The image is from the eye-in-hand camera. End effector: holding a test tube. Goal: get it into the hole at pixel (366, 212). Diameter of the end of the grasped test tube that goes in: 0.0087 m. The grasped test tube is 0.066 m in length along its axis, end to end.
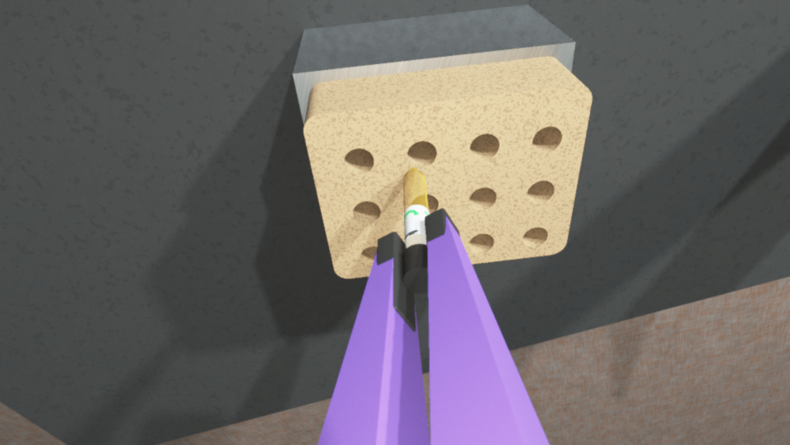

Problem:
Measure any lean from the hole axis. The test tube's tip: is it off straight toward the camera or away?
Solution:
Away, by 2°.
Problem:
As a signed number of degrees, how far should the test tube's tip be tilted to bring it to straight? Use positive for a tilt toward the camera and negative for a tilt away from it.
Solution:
+2°
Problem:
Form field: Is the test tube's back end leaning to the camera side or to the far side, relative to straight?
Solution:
The back end leans 2° to the camera side.
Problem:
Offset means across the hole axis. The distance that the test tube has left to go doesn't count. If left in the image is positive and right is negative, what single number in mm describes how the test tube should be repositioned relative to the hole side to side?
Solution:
+21.6 mm
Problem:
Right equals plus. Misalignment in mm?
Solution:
21.6 mm
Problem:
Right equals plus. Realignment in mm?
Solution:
-21.6 mm
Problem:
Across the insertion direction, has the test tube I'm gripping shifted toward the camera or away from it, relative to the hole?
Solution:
It has shifted toward the camera.
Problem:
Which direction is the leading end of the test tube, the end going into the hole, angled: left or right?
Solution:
right
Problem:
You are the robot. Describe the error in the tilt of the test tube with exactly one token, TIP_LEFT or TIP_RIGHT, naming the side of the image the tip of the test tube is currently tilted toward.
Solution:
TIP_RIGHT
